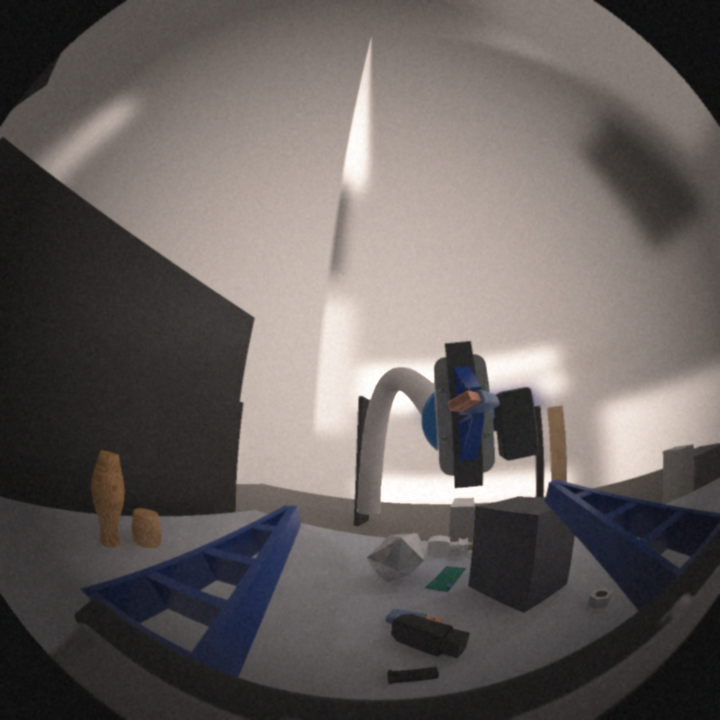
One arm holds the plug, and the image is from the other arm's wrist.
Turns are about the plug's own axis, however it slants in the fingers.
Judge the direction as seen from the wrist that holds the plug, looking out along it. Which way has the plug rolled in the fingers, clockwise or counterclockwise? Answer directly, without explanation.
Clockwise
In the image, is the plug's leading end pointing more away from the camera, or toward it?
Toward
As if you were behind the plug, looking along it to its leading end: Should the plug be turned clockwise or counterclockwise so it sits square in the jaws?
Counterclockwise
